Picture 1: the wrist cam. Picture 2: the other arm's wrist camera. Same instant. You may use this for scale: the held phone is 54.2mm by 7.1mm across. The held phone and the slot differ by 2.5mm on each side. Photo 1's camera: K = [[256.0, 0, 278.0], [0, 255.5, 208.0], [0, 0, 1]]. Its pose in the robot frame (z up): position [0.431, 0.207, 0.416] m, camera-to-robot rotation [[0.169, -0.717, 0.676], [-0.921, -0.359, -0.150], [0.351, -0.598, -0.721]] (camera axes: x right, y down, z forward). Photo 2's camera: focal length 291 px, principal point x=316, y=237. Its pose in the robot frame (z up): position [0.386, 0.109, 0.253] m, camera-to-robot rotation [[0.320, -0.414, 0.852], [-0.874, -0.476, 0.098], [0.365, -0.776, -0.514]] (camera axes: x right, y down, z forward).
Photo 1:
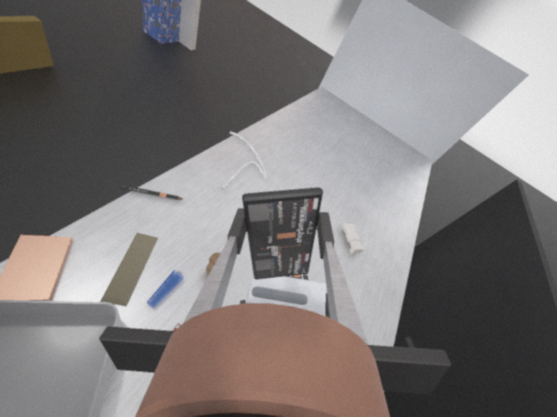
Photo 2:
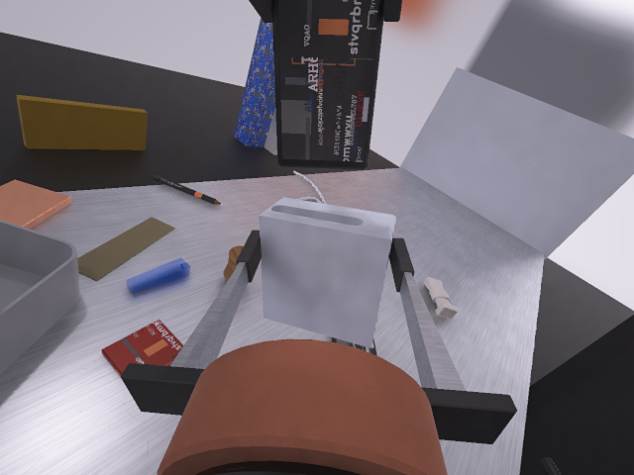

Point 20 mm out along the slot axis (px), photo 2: x=317, y=183
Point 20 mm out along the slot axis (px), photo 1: x=279, y=286
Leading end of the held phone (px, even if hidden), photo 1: x=281, y=274
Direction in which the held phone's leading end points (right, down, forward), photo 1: [0.00, 0.67, 0.74]
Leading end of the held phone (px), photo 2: x=322, y=167
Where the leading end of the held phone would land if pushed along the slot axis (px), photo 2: x=320, y=209
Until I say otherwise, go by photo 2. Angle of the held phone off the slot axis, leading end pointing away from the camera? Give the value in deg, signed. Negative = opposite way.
1.0
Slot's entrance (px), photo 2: x=315, y=214
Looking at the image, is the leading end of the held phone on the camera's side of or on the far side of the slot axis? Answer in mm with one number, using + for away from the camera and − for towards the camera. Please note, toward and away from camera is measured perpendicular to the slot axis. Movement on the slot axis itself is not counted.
9.0
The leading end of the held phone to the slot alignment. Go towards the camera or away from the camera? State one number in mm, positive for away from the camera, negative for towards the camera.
-9.0
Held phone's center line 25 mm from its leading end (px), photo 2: x=324, y=123
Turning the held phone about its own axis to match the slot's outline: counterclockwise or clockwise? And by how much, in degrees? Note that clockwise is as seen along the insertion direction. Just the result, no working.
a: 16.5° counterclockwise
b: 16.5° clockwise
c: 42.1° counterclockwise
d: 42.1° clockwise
b
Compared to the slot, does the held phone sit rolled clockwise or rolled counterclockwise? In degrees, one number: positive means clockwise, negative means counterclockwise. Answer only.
-16.5
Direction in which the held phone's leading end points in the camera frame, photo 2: [-0.03, 0.88, 0.47]
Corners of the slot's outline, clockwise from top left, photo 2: x=268, y=210, x=276, y=204, x=364, y=219, x=360, y=226
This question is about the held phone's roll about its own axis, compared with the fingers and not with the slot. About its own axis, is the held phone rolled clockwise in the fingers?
No
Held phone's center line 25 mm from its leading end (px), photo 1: x=281, y=261
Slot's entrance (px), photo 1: x=279, y=295
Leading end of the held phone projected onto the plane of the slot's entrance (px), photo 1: x=280, y=287
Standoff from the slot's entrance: 27.4 mm
